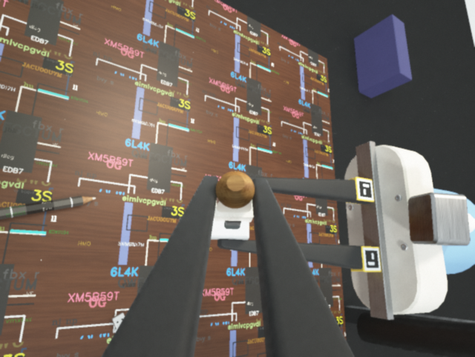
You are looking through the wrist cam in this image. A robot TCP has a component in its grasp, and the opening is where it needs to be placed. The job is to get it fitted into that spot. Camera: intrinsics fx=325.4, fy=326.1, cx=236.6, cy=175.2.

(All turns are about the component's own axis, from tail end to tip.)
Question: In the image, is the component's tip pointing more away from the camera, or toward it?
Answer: away
